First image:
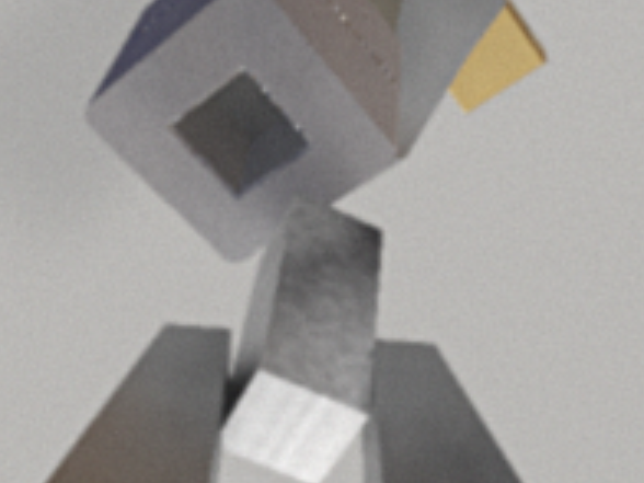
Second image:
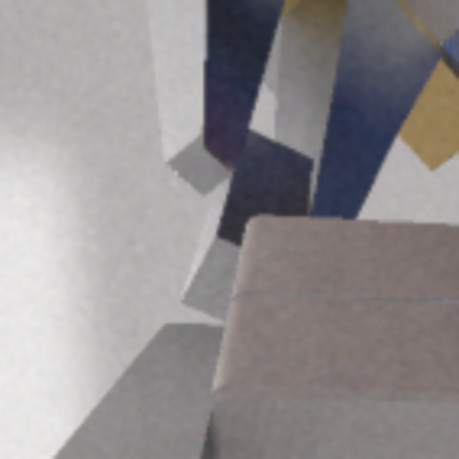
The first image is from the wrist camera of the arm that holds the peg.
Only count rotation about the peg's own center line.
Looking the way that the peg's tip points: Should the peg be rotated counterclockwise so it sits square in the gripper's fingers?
yes
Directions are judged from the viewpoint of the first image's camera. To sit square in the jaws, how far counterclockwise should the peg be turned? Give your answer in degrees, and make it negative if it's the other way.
20
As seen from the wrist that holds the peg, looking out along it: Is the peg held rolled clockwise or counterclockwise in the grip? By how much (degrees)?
clockwise, 20°
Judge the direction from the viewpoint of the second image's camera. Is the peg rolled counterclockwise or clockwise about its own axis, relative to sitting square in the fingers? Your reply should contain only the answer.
counterclockwise
